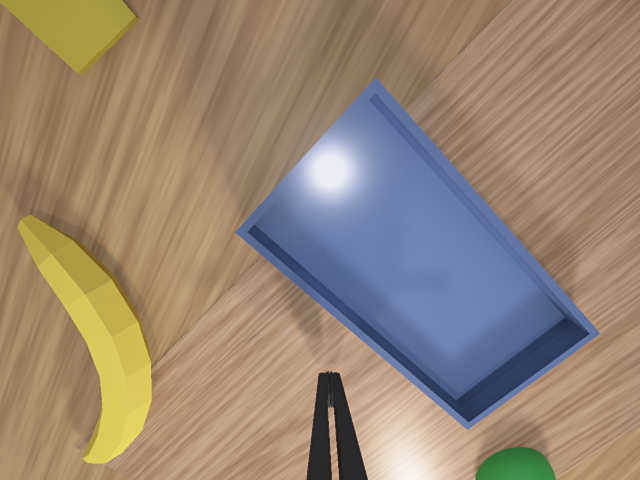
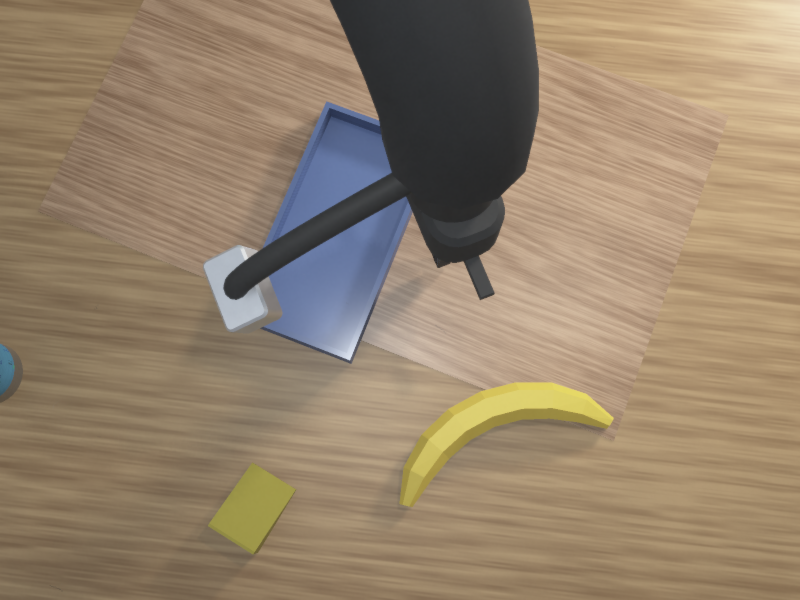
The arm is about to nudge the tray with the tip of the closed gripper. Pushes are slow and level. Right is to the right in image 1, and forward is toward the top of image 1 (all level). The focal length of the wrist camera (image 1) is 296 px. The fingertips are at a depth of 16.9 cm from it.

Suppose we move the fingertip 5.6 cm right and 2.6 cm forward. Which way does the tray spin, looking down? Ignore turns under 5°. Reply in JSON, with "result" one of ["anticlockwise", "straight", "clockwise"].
{"result": "anticlockwise"}

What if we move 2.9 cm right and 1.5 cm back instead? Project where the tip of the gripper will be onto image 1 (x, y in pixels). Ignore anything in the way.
[377, 398]
